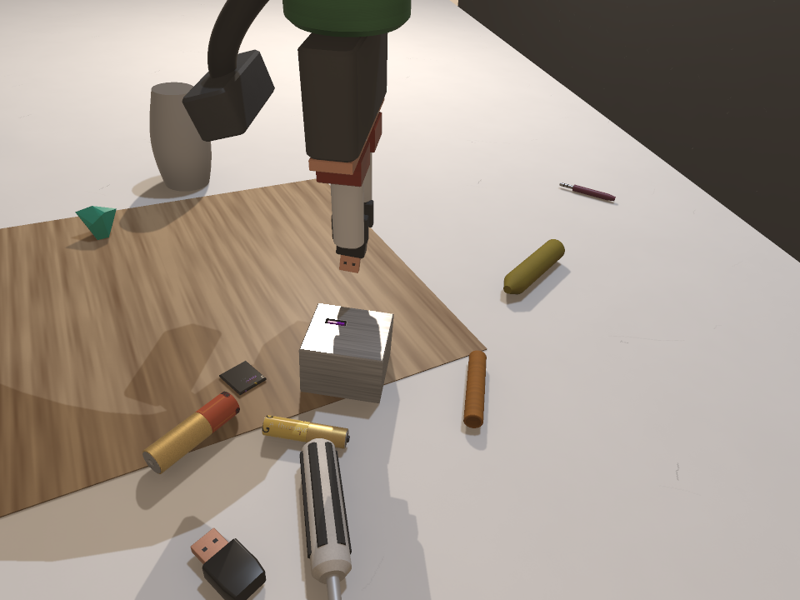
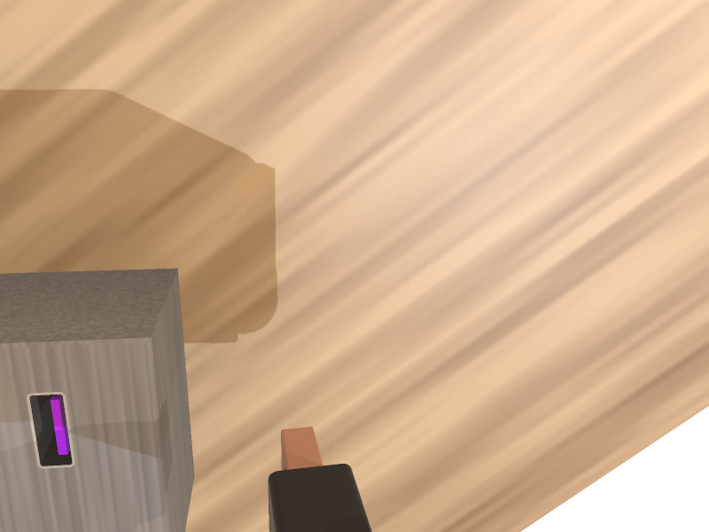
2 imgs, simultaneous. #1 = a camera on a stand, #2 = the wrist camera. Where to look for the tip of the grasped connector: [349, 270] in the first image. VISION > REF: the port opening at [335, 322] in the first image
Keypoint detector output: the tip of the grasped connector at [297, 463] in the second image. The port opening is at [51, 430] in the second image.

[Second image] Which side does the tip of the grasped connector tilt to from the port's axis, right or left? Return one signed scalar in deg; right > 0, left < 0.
-6
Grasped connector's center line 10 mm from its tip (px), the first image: [350, 255]
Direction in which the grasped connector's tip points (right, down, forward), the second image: [-0.21, -0.37, 0.91]
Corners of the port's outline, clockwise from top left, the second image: [29, 395], [62, 394], [72, 464], [40, 466]
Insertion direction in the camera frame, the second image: [-0.12, -0.33, 0.94]
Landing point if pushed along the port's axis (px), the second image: [294, 418]
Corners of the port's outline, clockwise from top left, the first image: [326, 318], [347, 321], [345, 326], [324, 323]
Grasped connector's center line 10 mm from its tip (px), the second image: [307, 510]
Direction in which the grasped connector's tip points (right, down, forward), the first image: [-0.14, 0.85, 0.51]
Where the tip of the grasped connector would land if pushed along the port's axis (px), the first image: [348, 286]
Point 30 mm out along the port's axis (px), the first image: [336, 279]
